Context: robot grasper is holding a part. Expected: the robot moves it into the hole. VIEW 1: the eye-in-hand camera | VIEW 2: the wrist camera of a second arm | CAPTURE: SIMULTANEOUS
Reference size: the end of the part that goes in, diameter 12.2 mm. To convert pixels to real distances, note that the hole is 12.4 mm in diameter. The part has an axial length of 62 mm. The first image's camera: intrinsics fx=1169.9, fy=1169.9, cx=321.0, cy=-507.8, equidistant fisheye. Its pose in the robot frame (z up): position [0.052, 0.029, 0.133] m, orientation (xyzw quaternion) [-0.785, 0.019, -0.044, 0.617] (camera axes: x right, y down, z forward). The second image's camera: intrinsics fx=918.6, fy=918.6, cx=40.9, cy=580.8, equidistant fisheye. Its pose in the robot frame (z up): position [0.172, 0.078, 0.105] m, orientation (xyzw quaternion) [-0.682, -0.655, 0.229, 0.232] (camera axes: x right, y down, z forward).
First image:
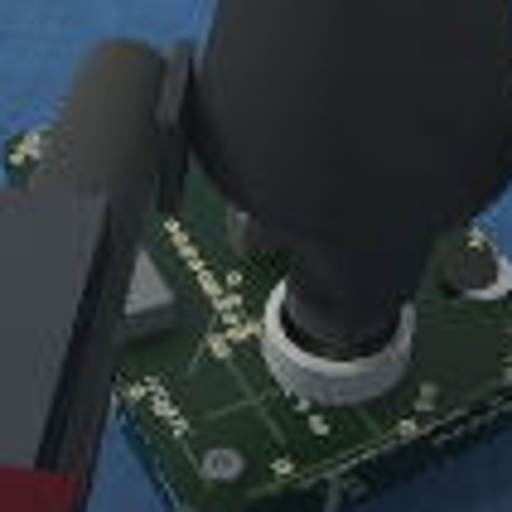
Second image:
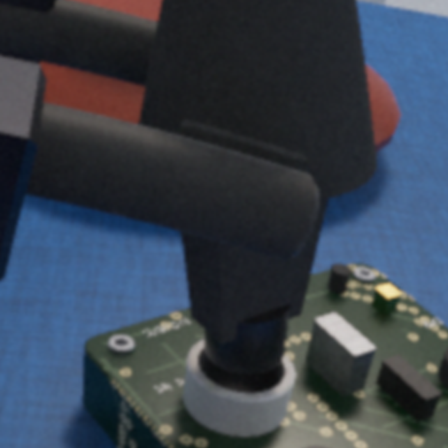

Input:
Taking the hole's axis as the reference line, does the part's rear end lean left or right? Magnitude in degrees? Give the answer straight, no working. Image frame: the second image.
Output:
Left, 5 deg
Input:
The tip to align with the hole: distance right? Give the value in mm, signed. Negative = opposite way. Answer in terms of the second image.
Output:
0.0
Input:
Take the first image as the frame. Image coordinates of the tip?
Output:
(341, 300)
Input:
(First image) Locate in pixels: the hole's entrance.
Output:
(339, 314)
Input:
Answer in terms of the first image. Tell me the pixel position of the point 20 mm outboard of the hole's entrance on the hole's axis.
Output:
(351, 203)
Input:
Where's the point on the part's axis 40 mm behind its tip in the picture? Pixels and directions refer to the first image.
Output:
(363, 63)
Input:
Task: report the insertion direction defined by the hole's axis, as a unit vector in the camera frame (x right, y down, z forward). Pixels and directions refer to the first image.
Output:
[-0.05, 0.97, 0.23]
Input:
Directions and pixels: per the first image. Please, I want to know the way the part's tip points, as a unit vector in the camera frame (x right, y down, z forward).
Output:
[-0.04, 0.95, 0.31]
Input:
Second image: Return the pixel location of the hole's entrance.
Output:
(241, 364)
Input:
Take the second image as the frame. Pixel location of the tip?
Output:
(244, 349)
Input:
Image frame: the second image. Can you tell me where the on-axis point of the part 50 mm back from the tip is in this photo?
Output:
(259, 21)
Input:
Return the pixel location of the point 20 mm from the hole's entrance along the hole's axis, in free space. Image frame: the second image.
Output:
(261, 251)
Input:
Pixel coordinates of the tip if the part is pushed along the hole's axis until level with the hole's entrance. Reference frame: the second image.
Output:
(241, 364)
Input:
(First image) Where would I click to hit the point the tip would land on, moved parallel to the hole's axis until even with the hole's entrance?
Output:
(340, 315)
